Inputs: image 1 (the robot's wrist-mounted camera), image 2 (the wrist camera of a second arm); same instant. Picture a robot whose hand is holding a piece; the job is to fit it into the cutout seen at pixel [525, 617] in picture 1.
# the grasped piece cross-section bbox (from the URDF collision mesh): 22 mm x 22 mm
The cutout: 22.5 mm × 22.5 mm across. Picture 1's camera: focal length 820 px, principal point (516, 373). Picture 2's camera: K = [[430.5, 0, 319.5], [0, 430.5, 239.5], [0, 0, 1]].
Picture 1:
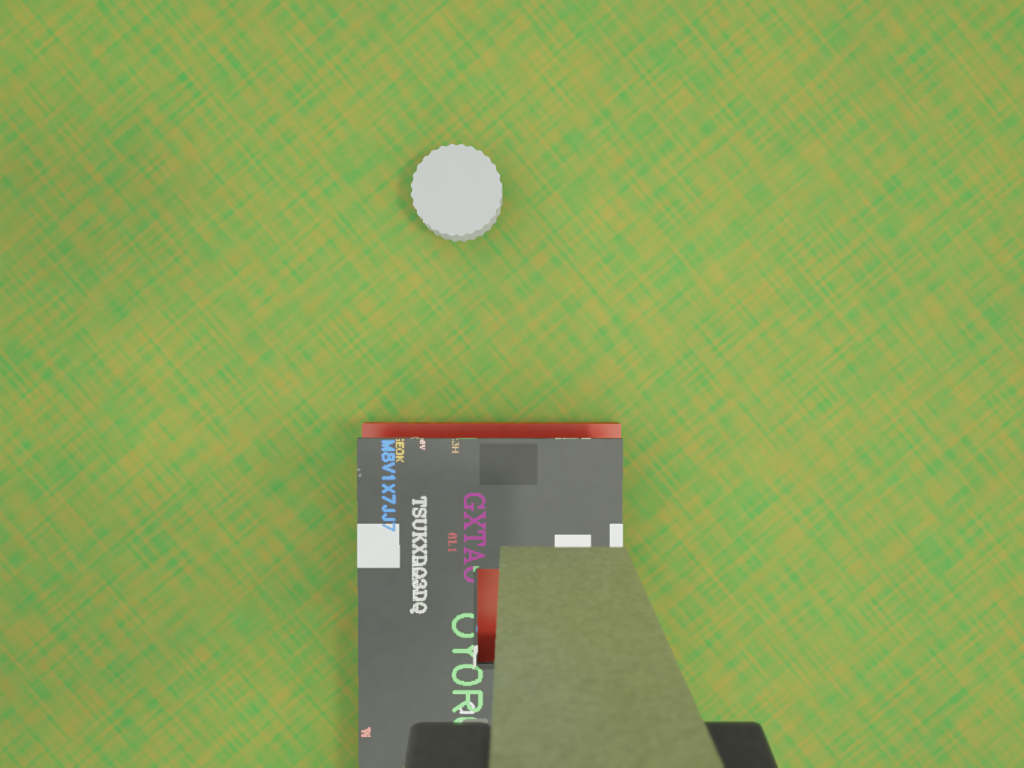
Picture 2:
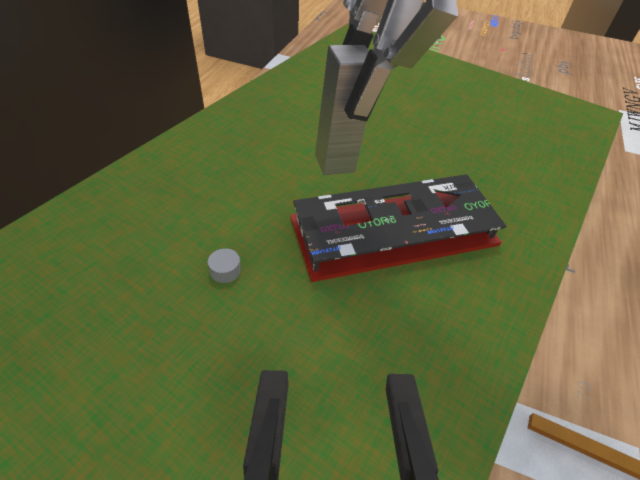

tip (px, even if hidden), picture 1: (562, 605)
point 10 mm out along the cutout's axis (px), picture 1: (526, 633)
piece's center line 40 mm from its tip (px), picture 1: (580, 722)
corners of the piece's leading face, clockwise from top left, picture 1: (504, 548), (621, 548), (619, 661), (504, 661)
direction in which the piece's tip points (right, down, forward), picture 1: [0.00, -0.10, 1.00]
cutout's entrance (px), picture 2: (354, 212)
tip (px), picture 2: (334, 164)
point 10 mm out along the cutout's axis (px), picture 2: (355, 202)
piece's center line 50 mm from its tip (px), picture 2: (345, 96)
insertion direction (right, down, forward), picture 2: [-0.05, 0.66, 0.75]
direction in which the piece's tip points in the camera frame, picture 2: [-0.11, 0.67, 0.74]
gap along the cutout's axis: 0.0439 m
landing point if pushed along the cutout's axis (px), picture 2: (330, 210)
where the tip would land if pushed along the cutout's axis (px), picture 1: (549, 544)
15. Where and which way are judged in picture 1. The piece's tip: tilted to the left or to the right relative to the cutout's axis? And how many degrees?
right, 1°
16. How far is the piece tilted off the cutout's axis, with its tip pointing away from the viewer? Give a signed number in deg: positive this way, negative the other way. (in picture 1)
-3
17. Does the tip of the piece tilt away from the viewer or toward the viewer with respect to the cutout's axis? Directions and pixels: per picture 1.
toward
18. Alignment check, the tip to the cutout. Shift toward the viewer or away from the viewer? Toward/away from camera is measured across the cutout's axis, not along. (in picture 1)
away
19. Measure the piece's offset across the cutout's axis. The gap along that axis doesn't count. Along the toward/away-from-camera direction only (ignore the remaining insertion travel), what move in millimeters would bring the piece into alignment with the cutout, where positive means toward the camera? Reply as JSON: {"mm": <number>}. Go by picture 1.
{"mm": -16.4}
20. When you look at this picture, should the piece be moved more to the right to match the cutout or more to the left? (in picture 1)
left
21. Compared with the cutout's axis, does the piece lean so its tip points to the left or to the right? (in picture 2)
left
